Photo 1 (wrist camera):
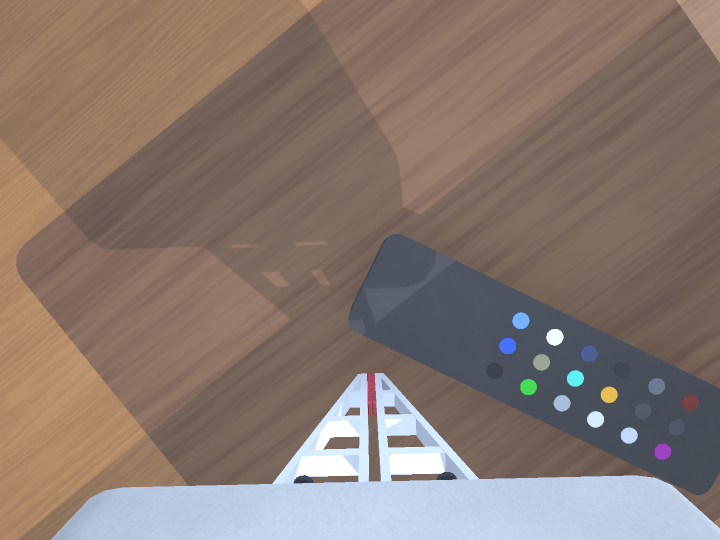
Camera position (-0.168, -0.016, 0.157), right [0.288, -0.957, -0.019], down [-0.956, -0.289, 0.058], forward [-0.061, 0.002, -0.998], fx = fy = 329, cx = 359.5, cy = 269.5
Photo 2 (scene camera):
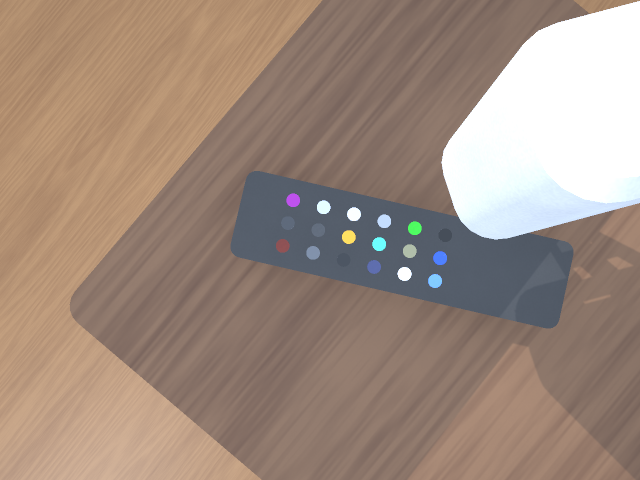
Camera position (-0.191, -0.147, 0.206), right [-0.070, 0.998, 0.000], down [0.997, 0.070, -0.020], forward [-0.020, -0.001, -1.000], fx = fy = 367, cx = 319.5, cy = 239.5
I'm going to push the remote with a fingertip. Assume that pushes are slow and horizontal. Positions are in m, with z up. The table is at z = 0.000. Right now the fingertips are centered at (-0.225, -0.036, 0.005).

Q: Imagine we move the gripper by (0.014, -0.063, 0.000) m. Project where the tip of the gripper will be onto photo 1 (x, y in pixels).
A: (508, 390)

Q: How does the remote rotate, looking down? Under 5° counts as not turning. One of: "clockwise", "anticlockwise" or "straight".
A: straight
